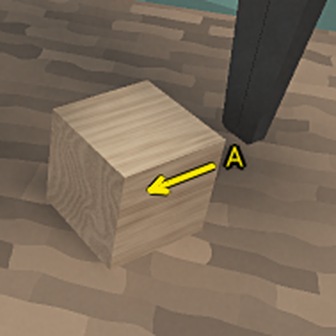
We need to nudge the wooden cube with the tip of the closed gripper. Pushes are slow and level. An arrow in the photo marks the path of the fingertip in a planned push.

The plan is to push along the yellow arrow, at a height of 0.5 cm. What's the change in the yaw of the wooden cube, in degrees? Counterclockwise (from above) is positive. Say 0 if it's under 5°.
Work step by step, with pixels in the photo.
The push goes from (212, 165) to (150, 190).
In the photo, it goes mostly left.
The center of mass is at (129, 171). Projected to the push's height, it's at (124, 199).
The push's line passes through the center of mass.
Pushing left, through the center of mass, slides it with almost no turn.
Answer: 0
